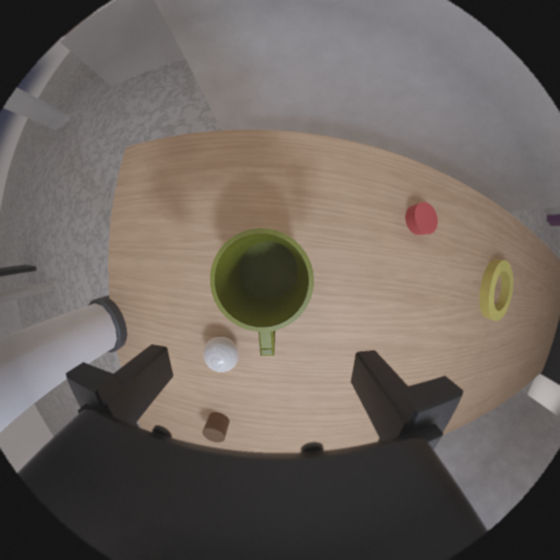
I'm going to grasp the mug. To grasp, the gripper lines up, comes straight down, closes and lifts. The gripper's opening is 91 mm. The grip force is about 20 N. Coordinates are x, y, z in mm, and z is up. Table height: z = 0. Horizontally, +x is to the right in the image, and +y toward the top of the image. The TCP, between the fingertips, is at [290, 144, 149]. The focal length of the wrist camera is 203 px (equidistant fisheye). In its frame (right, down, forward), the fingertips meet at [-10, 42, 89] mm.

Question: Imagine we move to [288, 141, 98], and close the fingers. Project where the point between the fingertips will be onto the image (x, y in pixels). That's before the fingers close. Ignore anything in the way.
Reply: [262, 334]

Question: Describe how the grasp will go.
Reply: The fingers miss it, and close on air.
